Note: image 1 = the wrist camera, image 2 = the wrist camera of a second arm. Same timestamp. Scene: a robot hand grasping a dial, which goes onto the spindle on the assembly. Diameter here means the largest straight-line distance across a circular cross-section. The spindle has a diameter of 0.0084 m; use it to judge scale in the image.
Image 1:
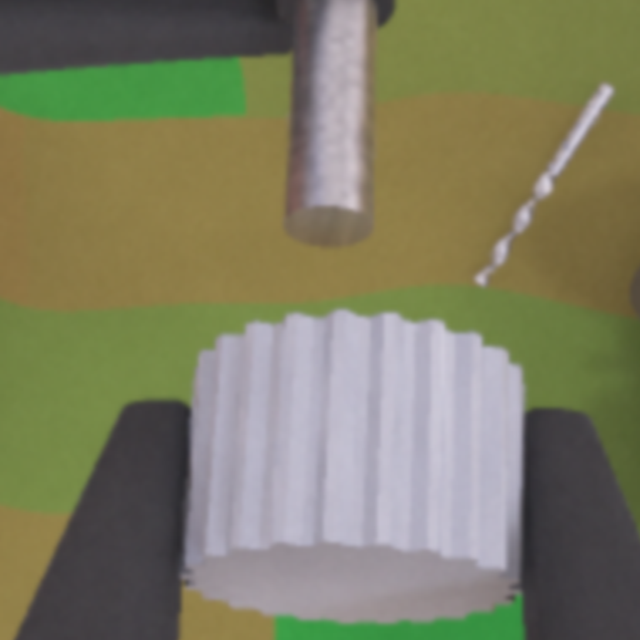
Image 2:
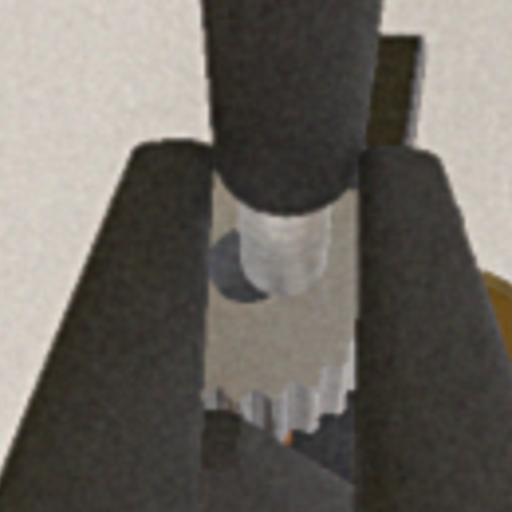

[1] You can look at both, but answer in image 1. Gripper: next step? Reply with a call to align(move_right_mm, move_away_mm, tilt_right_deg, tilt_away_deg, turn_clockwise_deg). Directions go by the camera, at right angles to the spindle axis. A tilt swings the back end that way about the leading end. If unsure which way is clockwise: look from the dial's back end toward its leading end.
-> align(-3.2, -4.1, 1, 1, 0)
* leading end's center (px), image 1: (359, 381)
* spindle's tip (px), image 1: (328, 227)
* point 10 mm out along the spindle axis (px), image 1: (325, 325)
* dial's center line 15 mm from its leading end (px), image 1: (352, 538)
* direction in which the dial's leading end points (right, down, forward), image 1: [0.04, -0.96, 0.27]
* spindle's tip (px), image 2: (283, 255)
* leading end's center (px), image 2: (247, 264)
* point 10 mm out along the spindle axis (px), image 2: (282, 287)
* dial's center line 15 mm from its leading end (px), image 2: (251, 309)
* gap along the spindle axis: 0.0137 m
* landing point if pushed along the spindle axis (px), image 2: (246, 218)
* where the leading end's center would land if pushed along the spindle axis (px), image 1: (362, 248)
